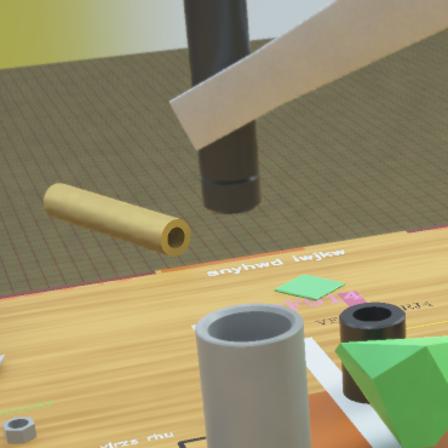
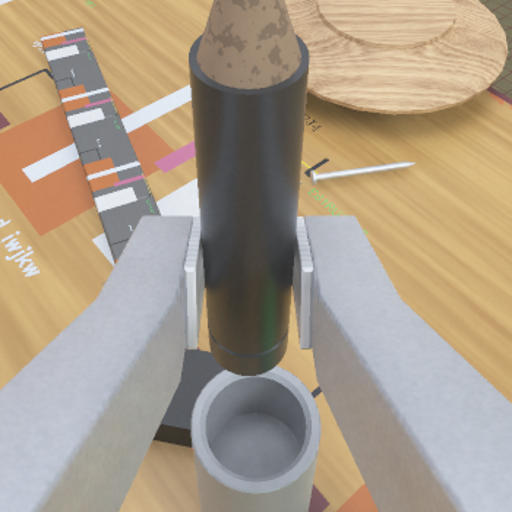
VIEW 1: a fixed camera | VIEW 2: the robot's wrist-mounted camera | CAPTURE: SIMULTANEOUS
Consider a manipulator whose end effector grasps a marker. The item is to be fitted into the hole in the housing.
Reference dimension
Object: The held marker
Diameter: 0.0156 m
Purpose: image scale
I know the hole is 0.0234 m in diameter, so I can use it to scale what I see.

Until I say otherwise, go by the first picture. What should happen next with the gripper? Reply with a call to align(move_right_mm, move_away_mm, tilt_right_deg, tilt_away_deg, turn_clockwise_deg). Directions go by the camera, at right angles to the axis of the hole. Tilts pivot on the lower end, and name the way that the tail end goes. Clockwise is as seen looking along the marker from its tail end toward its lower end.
align(1.8, 1.0, 0, 0, 0)
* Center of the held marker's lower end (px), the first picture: [232, 206]
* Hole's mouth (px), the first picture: [249, 323]
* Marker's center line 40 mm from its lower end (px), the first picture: [219, 52]
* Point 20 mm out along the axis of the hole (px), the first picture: [243, 254]
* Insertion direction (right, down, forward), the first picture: [0.04, 0.89, 0.46]
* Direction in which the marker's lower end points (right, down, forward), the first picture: [0.04, 0.89, 0.46]
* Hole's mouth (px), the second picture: [255, 422]
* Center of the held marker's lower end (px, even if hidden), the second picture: [248, 341]
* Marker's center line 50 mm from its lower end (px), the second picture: [248, 167]
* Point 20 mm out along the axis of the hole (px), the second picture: [256, 381]
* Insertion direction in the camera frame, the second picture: [0.00, 0.74, 0.68]
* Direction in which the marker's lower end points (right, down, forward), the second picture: [0.00, 0.74, 0.68]
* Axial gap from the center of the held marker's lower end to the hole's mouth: 34.1 mm
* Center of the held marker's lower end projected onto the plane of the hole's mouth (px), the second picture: [248, 417]
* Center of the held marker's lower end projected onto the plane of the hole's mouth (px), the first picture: [242, 325]
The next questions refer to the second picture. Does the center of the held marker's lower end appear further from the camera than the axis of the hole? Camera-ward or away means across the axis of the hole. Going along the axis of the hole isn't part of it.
Yes
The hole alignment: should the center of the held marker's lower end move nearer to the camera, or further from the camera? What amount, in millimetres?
Nearer, 1.2 mm
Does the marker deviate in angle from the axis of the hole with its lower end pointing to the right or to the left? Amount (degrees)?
0°
